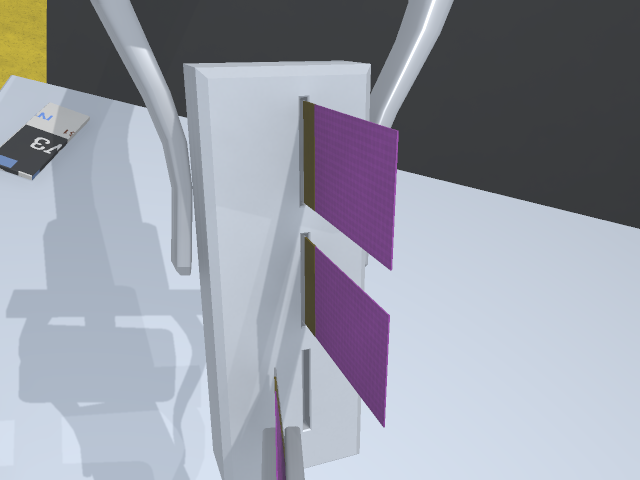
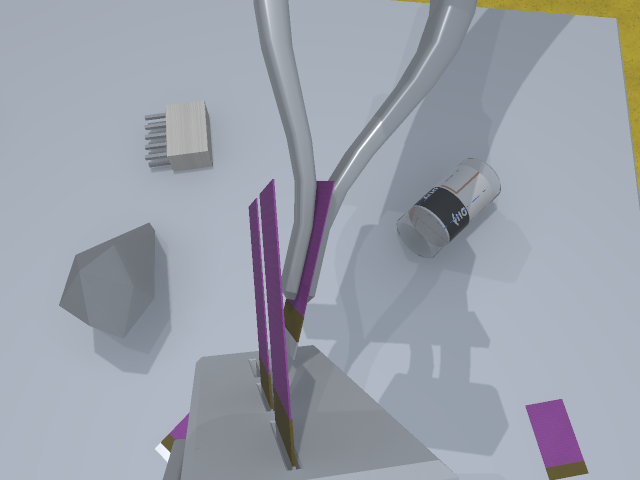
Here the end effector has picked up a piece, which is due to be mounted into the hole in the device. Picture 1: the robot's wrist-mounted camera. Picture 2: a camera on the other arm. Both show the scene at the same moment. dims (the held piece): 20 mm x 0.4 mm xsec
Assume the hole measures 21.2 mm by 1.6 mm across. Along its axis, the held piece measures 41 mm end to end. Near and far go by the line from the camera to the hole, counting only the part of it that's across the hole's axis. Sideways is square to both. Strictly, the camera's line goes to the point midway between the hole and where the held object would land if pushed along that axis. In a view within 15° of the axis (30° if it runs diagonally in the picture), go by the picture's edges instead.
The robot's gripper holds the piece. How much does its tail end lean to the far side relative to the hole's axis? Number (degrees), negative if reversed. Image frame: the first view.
-12
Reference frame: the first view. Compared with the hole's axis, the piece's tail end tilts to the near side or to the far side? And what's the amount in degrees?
12° to the near side
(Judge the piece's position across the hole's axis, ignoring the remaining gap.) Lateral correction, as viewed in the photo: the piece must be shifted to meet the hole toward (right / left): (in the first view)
Right
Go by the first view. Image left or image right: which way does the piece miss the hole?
Image left
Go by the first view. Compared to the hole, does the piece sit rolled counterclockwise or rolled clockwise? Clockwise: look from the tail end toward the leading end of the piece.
Counterclockwise
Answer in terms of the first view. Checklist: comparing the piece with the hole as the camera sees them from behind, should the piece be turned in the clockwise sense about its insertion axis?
Yes
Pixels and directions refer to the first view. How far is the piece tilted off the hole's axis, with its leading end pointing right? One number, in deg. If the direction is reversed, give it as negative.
12
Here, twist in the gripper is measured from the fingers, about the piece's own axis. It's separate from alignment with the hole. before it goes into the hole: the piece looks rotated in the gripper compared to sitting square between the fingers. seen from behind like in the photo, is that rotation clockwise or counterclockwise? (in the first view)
counterclockwise
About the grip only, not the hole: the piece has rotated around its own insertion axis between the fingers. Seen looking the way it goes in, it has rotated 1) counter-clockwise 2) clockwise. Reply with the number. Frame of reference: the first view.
1
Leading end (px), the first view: (280, 409)
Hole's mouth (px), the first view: (306, 391)
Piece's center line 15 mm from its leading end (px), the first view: (281, 450)
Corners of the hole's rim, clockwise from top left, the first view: (302, 351), (309, 349), (310, 429), (303, 430)
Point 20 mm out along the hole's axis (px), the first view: (341, 447)
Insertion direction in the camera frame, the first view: [-0.36, -0.32, 0.88]
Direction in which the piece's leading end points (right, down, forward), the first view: [-0.08, -0.24, 0.97]
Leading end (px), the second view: (285, 347)
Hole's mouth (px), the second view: (255, 367)
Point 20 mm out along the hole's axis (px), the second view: (249, 283)
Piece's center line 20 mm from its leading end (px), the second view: (303, 266)
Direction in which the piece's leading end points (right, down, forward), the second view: [-0.22, 0.97, 0.04]
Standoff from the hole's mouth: 3.9 mm
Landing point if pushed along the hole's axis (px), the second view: (286, 363)
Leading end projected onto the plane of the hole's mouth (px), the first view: (274, 399)
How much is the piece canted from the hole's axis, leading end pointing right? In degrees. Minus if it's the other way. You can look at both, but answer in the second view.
-17
